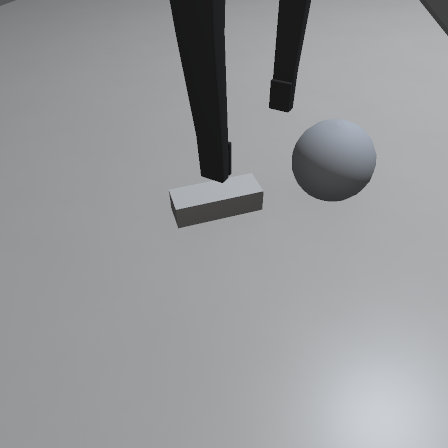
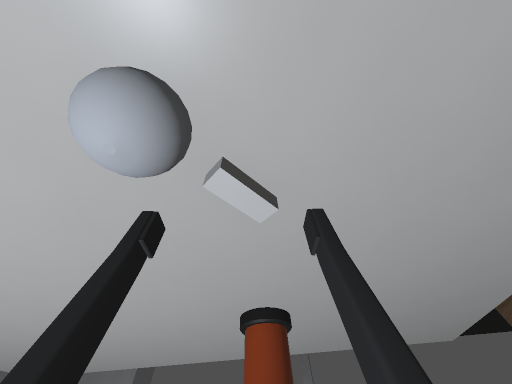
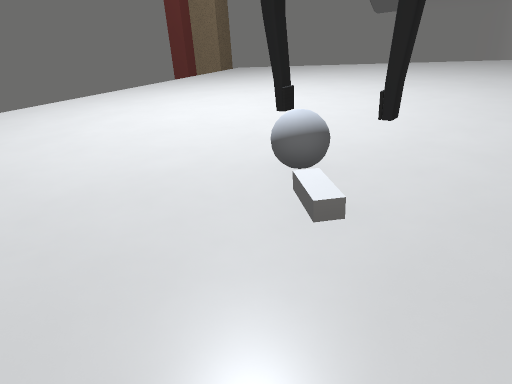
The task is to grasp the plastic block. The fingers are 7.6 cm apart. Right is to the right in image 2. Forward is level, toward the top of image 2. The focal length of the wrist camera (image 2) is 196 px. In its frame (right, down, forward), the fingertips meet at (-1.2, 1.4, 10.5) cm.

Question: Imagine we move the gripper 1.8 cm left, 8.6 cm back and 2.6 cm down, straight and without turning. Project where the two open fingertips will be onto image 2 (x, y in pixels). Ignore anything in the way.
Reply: (181, 265) and (264, 263)

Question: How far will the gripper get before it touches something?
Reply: All the way

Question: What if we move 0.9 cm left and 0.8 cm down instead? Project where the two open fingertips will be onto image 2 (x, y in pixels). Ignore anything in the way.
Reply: (150, 210) and (285, 208)

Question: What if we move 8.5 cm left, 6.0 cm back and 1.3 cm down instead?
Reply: (79, 265) and (179, 263)

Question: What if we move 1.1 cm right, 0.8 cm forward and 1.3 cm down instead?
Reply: (186, 192) and (321, 190)

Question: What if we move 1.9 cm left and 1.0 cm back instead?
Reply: (134, 232) and (269, 230)

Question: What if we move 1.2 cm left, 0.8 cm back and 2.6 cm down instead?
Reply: (162, 200) and (277, 198)

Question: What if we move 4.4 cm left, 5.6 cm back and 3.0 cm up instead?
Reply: (96, 326) and (227, 323)

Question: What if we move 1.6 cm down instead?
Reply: (172, 199) and (298, 198)

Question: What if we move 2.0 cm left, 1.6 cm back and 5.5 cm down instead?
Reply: (167, 183) and (261, 182)
